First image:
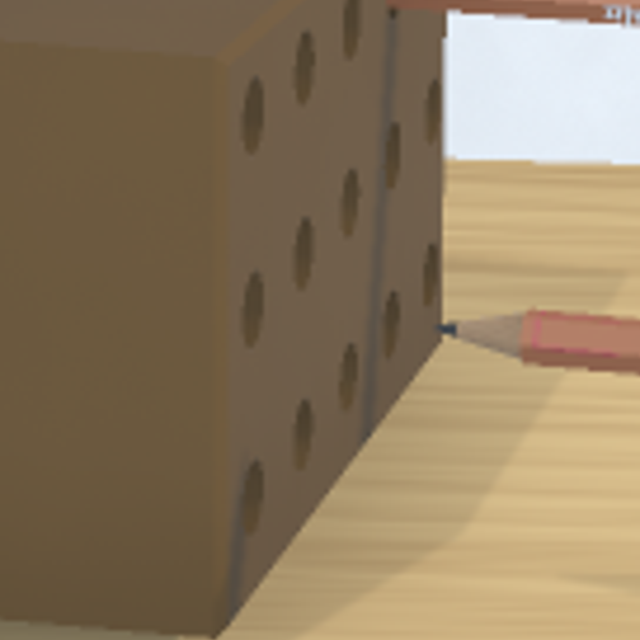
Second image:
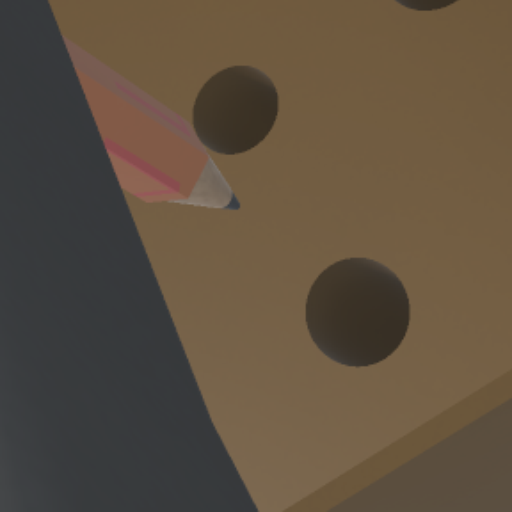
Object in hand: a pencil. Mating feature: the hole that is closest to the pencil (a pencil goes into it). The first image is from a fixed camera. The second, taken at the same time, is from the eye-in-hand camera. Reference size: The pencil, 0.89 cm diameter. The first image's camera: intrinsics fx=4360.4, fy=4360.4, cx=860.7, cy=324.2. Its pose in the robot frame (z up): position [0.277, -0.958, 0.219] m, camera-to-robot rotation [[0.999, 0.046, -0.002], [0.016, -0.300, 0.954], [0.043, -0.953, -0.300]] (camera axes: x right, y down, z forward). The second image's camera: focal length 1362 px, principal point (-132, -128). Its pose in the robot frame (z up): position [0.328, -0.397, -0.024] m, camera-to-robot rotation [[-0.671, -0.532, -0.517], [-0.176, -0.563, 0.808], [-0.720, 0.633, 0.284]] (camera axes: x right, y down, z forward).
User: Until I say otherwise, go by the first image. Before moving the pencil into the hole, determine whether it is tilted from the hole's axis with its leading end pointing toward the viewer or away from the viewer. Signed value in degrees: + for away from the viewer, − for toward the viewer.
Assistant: 1
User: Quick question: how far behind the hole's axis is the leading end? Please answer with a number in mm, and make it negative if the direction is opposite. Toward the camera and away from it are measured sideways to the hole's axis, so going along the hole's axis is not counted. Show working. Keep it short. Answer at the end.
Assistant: The first image: leading end at (436, 328), hole at (253, 309)
The second image: leading end at (236, 205), hole at (356, 311)
Let g be the gap along the axis, d the offset away from the first image's camera, and s the offset downward in the first image
s ≈ 0.5 mm
In the first image it looks 28.6 mm out along the axis: 0.97 g + 0.25 d = 28.6
In the second image it looks -2.7 mm across the axis (down is positive): -0.71 d - 0.71 s = -2.7
Solving: g = 28.6 mm, d = 3.3 mm
So: 3.3
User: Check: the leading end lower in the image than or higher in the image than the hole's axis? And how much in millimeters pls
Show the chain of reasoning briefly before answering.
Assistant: Leading end at (436, 328), hole at (253, 309)
Gap along the axis ≈ 28.6 mm
Pushed straight in, it lands at (258, 313)
Its miss has a component of 3.2 px toward the bottom of the picture
Scale that way ≈ 6.37 px/mm
Offset = 3.2 / 6.37 = 0.5 mm
So: lower, 0.5 mm
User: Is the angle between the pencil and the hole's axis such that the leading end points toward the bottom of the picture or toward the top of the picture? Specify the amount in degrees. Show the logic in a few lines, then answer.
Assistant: Leading end at (436, 328)
20 mm back along its center line: (561, 339)
If it were straight, that would be at (561, 338)
The difference has a component of 1.4 px toward the bottom of the picture
At about 6.41 px/mm, that's 1.4 / 6.41 = 0.2 mm
Its back end leans asin(0.2 / 20) = 1° that way, so its leading end points toward the top of the picture
So: up, 1 degree
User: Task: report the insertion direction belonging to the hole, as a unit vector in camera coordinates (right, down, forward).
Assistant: [-0.99, -0.08, 0.11]
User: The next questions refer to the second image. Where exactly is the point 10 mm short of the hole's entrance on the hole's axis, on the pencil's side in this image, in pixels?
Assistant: (318, 287)
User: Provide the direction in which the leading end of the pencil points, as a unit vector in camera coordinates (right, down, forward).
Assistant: [0.64, 0.45, 0.62]
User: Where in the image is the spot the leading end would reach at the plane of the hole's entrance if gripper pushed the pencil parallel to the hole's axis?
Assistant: (353, 282)
